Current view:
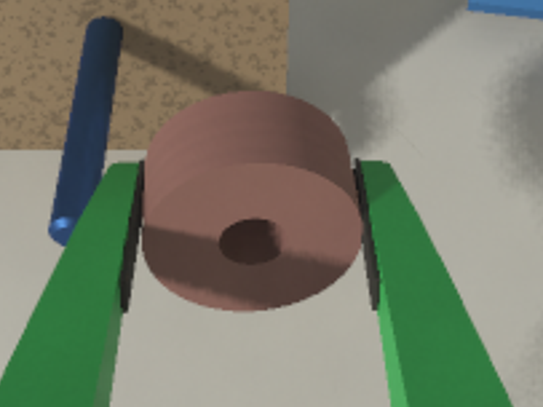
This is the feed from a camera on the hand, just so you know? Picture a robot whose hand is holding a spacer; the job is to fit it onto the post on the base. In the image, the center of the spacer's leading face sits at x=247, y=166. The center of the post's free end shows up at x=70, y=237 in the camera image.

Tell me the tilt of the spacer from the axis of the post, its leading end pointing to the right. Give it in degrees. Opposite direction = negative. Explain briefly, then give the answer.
Leading end at x=247, y=166
10 mm back along its center line: x=251, y=213
If it were straight, that would be at x=247, y=215
The difference has a component of 3.0 px to the right
At about 6.43 px/mm, that's 3.0 / 6.43 = 0.5 mm
Its tail end leans asin(0.5 / 10) = 3° that way, so its leading end points to the left
So: -3
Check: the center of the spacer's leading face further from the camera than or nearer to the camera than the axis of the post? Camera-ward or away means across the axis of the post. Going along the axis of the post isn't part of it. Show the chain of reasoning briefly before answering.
Leading end at x=247, y=166, post at x=70, y=237
Gap along the axis ≈ 3.0 mm
Pushed straight on, it lands at x=247, y=152
Its miss has a component of 96.7 px nearer to the camera
Scale that way ≈ 3.82 px/mm
Offset = 96.7 / 3.82 = 25.3 mm
So: nearer
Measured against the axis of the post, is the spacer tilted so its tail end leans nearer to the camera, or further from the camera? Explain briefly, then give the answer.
If it were straight, the spacer would be seen about 48° from end-on
It's seen about 46° from end-on
Its tail end leans 48 - 46 = 2° nearer to the camera, so its leading end points further from the camera
So: nearer
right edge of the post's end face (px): x=87, y=238
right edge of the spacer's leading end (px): x=347, y=170
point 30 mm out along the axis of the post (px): x=44, y=395
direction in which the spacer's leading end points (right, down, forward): [-0.07, -0.59, 0.81]
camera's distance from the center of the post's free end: 19.1 cm
